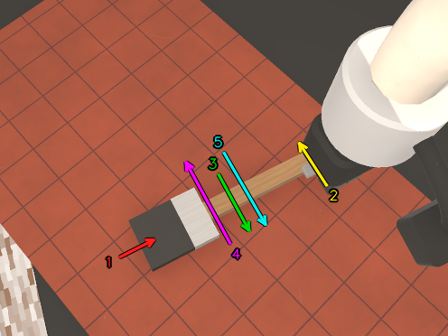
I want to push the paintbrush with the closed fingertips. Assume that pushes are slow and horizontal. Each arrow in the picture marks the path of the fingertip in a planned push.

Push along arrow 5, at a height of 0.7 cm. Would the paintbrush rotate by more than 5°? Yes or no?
Yes
